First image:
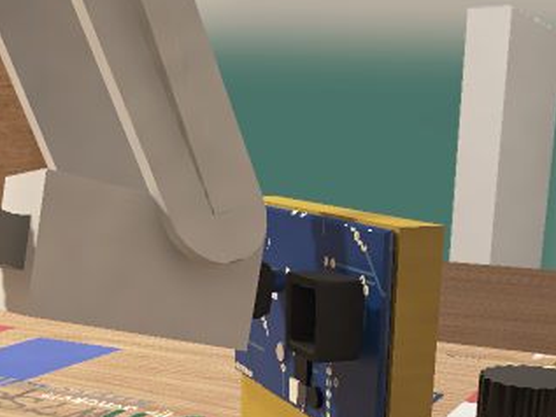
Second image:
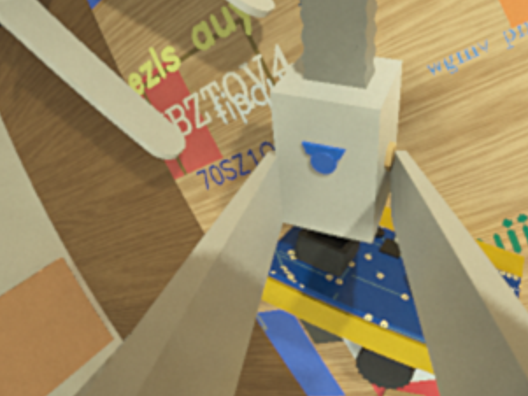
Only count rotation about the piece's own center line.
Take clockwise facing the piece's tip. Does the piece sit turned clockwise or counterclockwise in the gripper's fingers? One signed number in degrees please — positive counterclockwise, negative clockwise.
18
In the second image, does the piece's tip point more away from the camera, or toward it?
Away
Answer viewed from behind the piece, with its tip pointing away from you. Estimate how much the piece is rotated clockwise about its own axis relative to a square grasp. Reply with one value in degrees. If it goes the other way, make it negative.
18
